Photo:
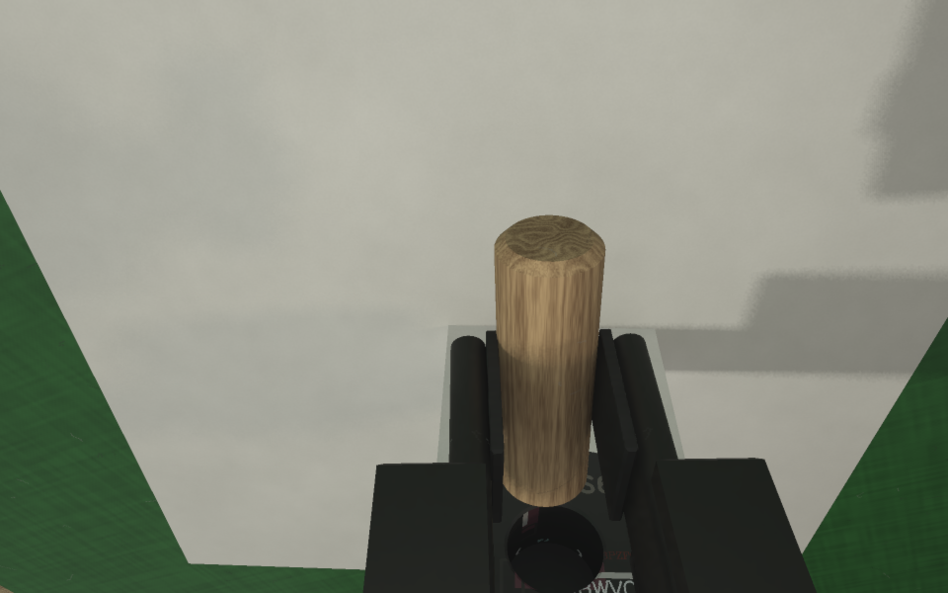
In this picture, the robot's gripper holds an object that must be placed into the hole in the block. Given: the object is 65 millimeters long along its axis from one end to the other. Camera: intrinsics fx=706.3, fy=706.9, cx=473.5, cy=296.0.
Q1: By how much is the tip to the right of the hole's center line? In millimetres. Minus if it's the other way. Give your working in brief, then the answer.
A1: Tip at (543, 476), hole at (555, 546)
Gap along the axis ≈ 31.7 mm
Pushed straight in, it lands at (536, 548)
Its miss has a component of 18.9 px to the left
Scale that way ≈ 3.88 px/mm
Offset = 18.9 / 3.88 = 4.9 mm
Answer: -4.9
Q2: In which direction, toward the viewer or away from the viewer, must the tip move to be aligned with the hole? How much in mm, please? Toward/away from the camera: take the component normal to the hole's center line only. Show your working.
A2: Tip at (543, 476), hole at (555, 546)
Gap along the axis ≈ 31.7 mm
Pushed straight in, it lands at (536, 548)
Its miss has a component of 4.6 px toward the viewer
Scale that way ≈ 3.52 px/mm
Offset = 4.6 / 3.52 = 1.3 mm
Answer: 1.3 mm away
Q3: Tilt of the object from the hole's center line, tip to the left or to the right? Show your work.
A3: Tip at (543, 476)
50 mm back along its center line: (547, 302)
If it were straight, that would be at (559, 317)
The difference has a component of 13.5 px to the left
At about 5.38 px/mm, that's 13.5 / 5.38 = 2.5 mm
Its back end leans asin(2.5 / 50) = 3° that way, so its tip points to the right
Answer: Right
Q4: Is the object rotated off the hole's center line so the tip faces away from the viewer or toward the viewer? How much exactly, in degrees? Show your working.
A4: Tip at (543, 476)
50 mm back along its center line: (547, 302)
If it were straight, that would be at (559, 317)
The difference has a component of 14.4 px away from the viewer
At about 3.58 px/mm, that's 14.4 / 3.58 = 4.0 mm
Its back end leans asin(4.0 / 50) = 5° that way, so its tip points toward the viewer
Answer: 5 degrees toward
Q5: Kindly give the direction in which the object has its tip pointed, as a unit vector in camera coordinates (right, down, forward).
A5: [0.04, 0.81, 0.59]
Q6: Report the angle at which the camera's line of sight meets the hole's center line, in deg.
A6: 30
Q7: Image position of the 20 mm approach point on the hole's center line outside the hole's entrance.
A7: (561, 503)
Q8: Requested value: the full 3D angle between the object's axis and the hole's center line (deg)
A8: 5
